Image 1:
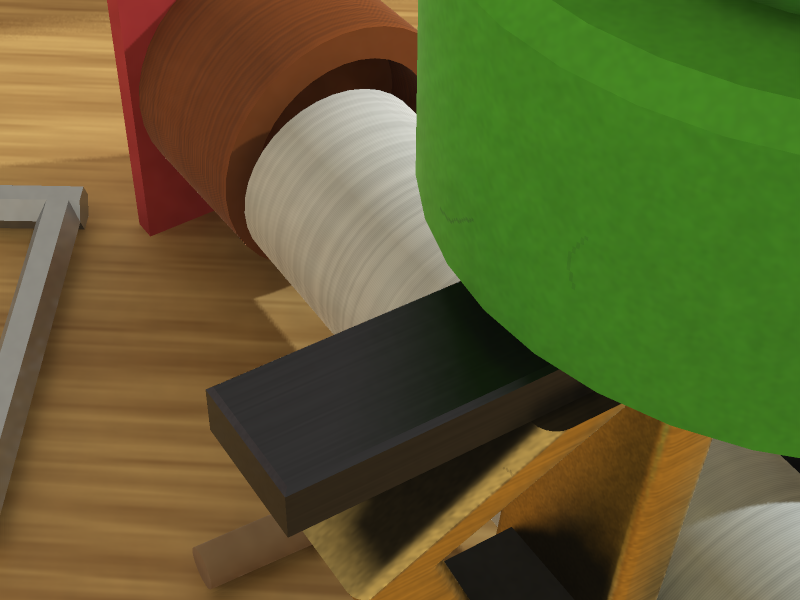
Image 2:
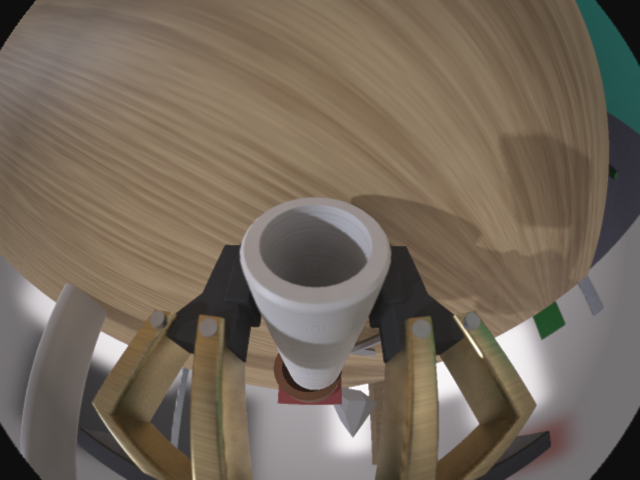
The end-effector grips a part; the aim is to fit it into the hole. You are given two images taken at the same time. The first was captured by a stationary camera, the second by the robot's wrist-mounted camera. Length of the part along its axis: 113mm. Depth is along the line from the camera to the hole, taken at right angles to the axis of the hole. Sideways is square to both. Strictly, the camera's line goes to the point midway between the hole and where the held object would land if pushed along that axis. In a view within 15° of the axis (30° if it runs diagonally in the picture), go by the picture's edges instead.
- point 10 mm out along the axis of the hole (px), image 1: [380, 182]
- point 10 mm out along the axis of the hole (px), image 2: [306, 364]
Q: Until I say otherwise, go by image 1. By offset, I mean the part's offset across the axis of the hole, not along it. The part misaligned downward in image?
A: Yes
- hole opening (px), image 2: [307, 367]
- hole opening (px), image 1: [346, 150]
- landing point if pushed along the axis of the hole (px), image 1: [321, 165]
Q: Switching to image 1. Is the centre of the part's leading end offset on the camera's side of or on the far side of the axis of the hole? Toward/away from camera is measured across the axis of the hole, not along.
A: camera's side
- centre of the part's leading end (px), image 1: [335, 178]
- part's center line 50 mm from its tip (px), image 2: [314, 340]
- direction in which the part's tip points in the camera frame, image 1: [-0.53, -0.58, 0.62]
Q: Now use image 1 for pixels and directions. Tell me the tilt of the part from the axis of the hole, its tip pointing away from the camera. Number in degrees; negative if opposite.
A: 1
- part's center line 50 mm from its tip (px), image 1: [516, 368]
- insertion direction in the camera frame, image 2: [0.03, 0.71, 0.70]
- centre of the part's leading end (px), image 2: [314, 365]
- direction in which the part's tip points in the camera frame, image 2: [0.00, 0.71, 0.70]
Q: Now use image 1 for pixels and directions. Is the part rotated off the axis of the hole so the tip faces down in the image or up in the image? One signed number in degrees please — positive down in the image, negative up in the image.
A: -2
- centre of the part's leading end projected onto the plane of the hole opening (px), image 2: [315, 366]
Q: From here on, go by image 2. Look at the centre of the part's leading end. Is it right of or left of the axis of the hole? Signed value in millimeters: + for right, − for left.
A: 4.8
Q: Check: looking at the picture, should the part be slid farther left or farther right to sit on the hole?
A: Farther left
